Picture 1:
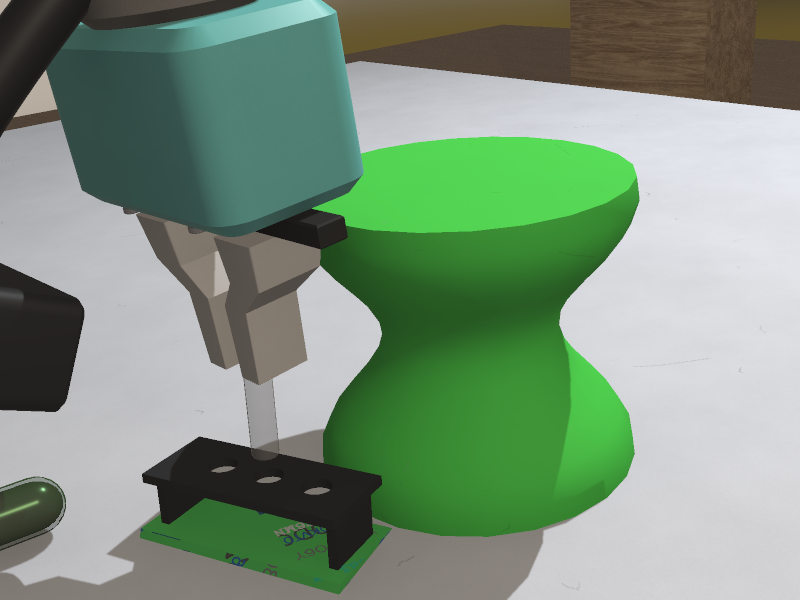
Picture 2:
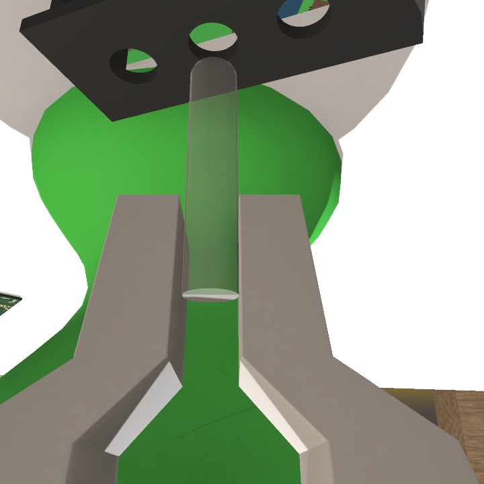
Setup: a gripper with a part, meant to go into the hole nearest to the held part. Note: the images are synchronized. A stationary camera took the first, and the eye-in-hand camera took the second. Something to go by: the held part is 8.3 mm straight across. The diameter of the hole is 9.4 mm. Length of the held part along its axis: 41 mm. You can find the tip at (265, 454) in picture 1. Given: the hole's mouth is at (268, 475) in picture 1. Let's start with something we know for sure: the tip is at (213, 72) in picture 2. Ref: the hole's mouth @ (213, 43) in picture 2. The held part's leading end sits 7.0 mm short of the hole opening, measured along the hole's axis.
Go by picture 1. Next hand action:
It's lined up and straight, so push it straight in.
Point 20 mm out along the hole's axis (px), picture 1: (262, 414)
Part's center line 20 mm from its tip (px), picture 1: (259, 393)
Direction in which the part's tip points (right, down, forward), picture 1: [0.04, 0.95, 0.32]
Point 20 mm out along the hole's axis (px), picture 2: (211, 134)
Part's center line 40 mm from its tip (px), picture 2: (210, 288)
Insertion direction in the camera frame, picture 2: [-0.01, -0.93, 0.36]
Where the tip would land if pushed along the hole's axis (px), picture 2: (214, 43)
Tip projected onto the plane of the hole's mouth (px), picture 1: (267, 475)
